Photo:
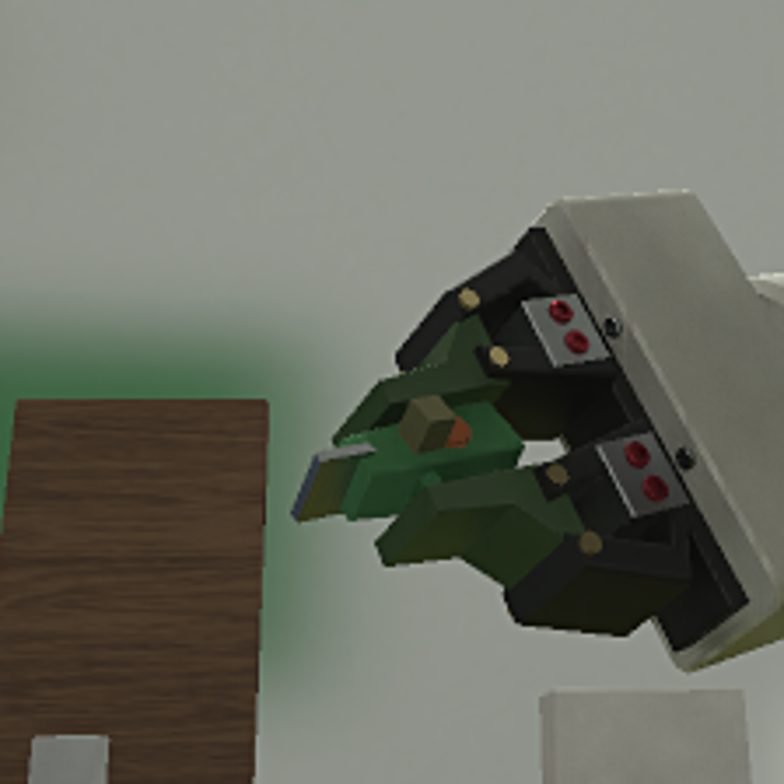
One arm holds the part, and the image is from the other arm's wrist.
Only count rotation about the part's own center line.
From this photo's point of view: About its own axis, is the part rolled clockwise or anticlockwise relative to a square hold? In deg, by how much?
19 degrees anticlockwise
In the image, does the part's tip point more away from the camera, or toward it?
Toward
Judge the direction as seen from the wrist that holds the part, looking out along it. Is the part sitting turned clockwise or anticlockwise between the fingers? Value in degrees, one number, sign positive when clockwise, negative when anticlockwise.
19
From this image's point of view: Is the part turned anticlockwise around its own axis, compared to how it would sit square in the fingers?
Yes
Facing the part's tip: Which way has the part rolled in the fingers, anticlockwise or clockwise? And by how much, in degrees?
19 degrees anticlockwise
